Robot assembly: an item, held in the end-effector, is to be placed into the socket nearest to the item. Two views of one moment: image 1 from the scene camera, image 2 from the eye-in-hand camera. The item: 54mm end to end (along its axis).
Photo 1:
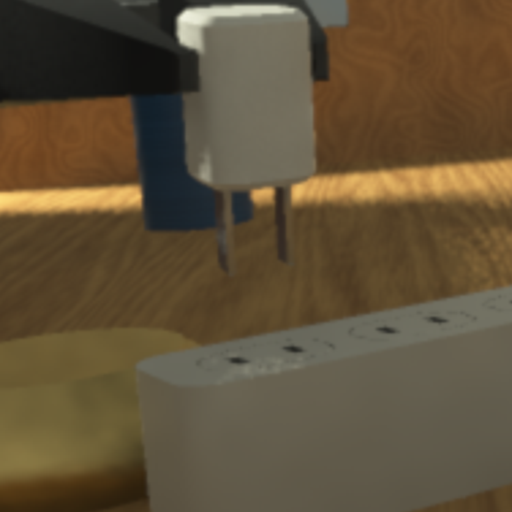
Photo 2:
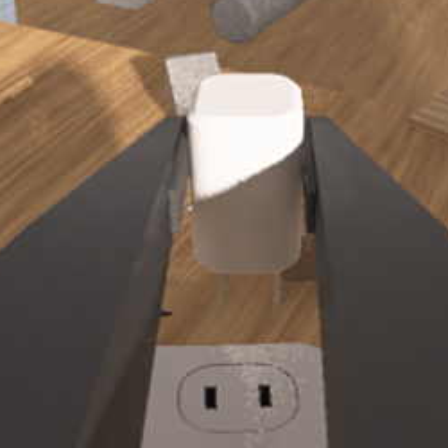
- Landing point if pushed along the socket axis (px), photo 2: (249,374)
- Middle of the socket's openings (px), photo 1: (265,354)
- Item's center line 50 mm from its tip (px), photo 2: (245,113)
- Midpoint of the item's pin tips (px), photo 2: (248,313)
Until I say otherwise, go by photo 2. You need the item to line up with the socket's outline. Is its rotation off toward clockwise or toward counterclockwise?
It's off toward clockwise.
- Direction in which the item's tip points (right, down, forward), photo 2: [0.00, 0.96, 0.29]
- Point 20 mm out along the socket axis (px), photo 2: (236,337)
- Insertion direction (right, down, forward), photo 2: [-0.01, 0.93, 0.38]
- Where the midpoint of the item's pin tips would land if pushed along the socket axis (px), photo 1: (266,362)
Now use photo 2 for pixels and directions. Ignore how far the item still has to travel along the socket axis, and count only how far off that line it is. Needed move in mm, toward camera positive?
8 mm
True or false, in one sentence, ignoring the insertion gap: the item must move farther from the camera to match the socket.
False, it must not move farther from the camera.
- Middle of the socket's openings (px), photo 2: (238,396)
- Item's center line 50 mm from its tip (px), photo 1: (243,29)
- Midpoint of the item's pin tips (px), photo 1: (257,267)
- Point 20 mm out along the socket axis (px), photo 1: (256,263)
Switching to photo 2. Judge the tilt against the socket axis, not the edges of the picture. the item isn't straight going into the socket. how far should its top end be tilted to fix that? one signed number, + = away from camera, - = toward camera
-5°
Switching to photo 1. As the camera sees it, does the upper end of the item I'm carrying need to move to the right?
No
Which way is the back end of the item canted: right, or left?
It's canted right.
